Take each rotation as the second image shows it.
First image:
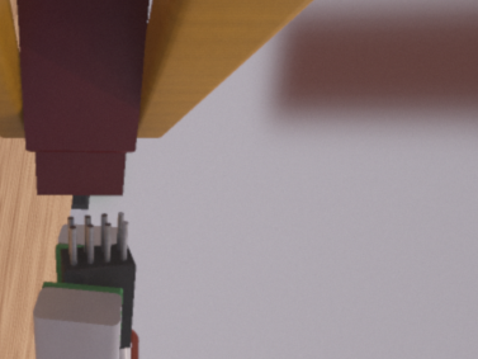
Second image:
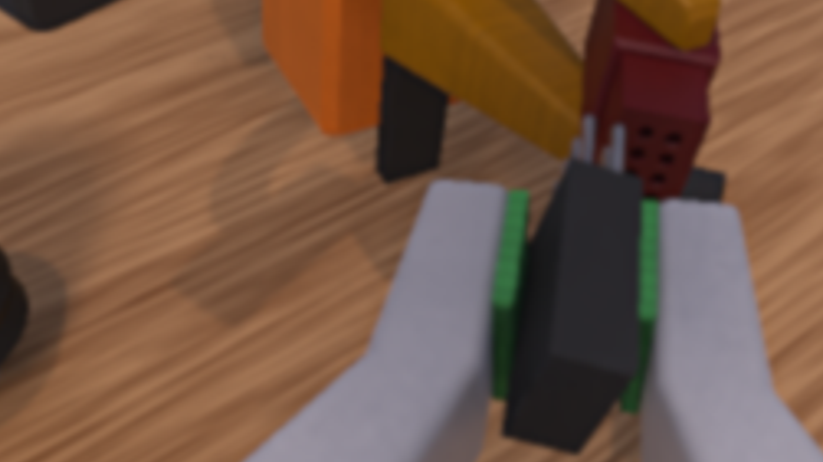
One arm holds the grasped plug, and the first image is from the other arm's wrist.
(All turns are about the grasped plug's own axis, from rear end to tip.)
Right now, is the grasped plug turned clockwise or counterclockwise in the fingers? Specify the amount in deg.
Clockwise, 17°
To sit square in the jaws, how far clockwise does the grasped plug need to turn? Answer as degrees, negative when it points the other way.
-17
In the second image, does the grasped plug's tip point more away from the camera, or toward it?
Away
